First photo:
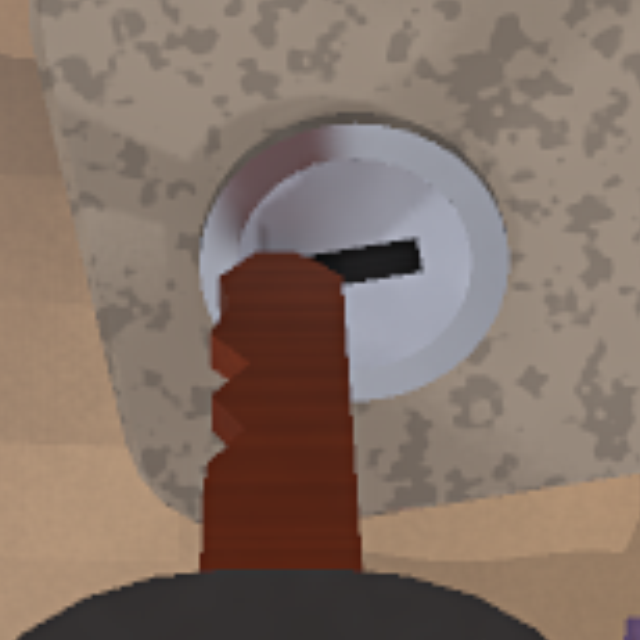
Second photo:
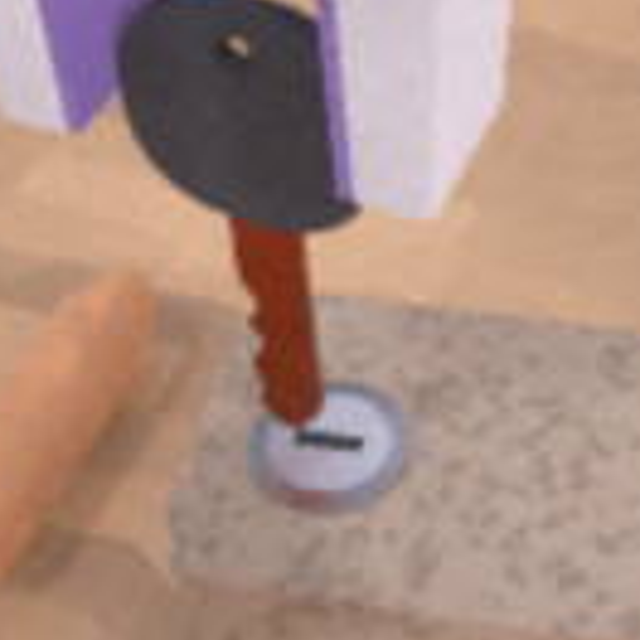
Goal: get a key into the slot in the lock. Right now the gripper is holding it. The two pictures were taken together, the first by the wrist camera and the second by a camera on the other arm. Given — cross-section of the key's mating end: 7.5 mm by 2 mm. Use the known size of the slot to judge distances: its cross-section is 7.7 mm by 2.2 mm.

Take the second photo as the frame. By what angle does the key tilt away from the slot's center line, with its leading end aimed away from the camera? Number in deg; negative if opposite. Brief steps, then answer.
Leading end at (292, 420)
50 mm back along its center line: (242, 59)
If it were straight, that would be at (237, 58)
The difference has a component of 1.0 px closer to the camera
At about 6.67 px/mm, that's 1.0 / 6.67 = 0.1 mm
Its tail end leans asin(0.1 / 50) = 0° that way
So: 0
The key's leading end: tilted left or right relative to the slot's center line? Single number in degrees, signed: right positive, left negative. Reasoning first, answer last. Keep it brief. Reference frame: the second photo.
Leading end at (292, 420)
50 mm back along its center line: (242, 59)
If it were straight, that would be at (237, 58)
The difference has a component of 4.1 px right
At about 11.07 px/mm, that's 4.1 / 11.07 = 0.4 mm
Its tail end leans asin(0.4 / 50) = 0° that way
So: 0
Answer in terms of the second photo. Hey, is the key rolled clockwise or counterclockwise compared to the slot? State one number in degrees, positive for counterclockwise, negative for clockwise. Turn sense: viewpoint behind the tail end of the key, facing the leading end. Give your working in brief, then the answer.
Across its leading end, its midline runs from (283, 417) to (301, 423)
Matched to the slot, that would run from (282, 419) to (302, 421)
So it's rolled about 10° clockwise
So: -10
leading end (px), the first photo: (275, 267)
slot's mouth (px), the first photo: (354, 265)
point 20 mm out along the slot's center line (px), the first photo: (366, 460)
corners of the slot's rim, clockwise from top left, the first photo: (285, 258), (416, 237), (423, 271), (292, 293)
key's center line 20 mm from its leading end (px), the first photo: (277, 463)
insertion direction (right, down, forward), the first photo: [0.00, -0.31, 0.95]
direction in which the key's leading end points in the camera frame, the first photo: [-0.01, -0.31, 0.95]
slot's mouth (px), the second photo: (329, 441)
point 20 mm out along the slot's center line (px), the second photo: (312, 313)
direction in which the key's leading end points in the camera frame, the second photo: [0.04, 0.75, 0.66]
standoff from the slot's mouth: 1.1 mm
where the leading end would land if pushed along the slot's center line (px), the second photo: (293, 427)
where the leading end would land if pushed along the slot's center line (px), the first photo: (275, 257)
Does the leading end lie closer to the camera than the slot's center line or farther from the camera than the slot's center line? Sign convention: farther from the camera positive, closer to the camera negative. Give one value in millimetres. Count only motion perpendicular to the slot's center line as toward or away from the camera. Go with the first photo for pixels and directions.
-0.6
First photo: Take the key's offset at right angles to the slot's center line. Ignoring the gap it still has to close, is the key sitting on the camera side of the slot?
Yes
